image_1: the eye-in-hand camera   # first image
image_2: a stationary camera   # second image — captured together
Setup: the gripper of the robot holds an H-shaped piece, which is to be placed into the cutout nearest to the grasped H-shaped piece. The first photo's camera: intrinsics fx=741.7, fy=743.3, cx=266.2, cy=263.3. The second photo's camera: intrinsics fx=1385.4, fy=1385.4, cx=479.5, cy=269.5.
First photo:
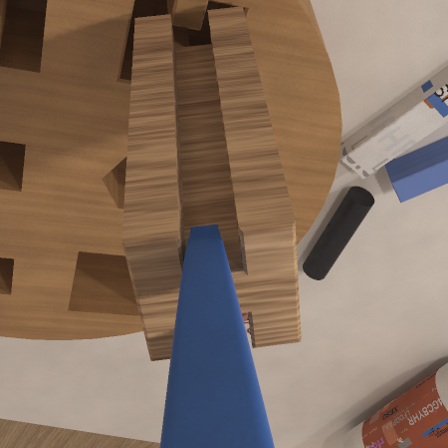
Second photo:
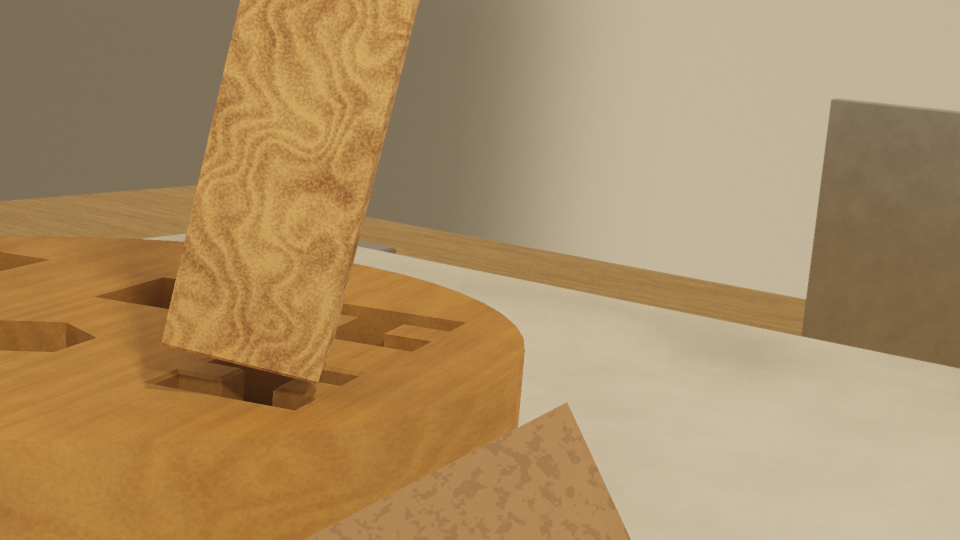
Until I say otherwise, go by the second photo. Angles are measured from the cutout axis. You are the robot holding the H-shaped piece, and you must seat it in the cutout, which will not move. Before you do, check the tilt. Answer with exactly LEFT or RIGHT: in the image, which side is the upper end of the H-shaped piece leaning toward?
RIGHT

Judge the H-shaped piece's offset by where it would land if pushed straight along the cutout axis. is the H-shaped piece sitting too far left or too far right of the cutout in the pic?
too far left

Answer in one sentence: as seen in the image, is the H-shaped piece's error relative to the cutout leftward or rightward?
Its error is leftward.

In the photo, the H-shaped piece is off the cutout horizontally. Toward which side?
The left side

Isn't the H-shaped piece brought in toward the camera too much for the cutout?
Yes

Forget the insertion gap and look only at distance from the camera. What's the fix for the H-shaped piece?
Move it away from the camera.

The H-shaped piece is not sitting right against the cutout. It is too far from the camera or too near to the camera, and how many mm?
Too near to the camera, by 4 mm.
